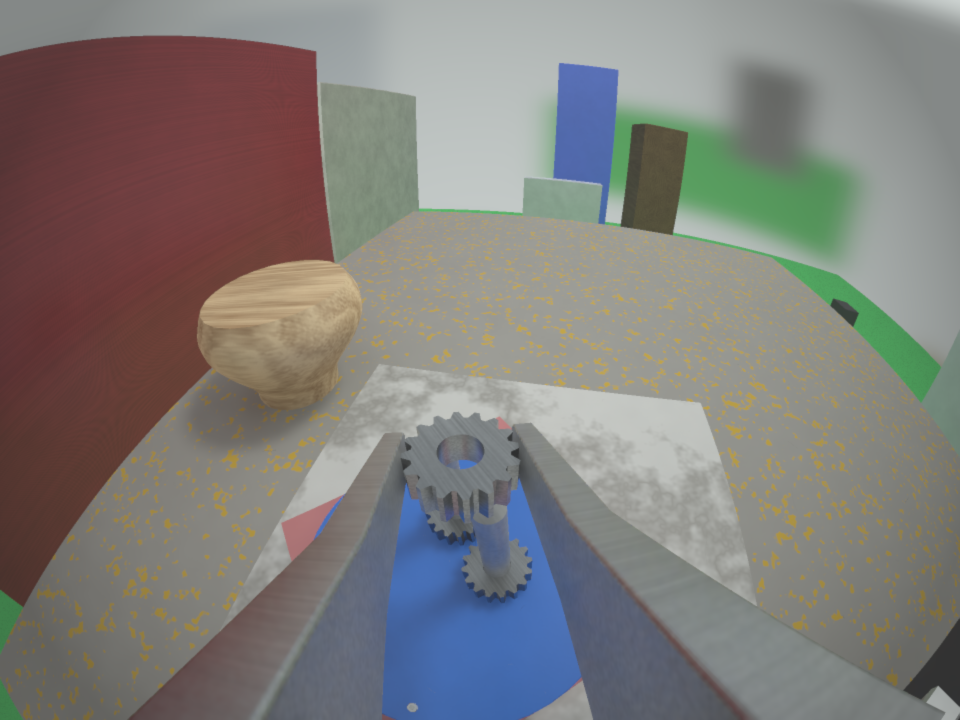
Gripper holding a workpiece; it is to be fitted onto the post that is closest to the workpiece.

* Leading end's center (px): (462, 476)
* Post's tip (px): (488, 508)
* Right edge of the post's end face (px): (506, 504)
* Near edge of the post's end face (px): (491, 524)
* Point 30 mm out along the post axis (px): (479, 447)
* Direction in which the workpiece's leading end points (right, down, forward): [0.02, 0.84, 0.55]
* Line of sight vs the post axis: 29 degrees
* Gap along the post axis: 19.6 mm
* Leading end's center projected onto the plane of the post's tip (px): (470, 512)
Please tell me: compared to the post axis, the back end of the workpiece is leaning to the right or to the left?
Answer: Right
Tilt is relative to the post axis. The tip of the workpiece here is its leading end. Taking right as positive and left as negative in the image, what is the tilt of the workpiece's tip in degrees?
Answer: -5°
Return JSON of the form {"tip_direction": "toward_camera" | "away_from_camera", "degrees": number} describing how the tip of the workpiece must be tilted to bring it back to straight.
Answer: {"tip_direction": "away_from_camera", "degrees": 5}
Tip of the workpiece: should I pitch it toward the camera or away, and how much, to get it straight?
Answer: Away, 5°
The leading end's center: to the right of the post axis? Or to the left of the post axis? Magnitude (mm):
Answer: Left, 5.4 mm
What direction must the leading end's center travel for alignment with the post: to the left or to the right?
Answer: Right
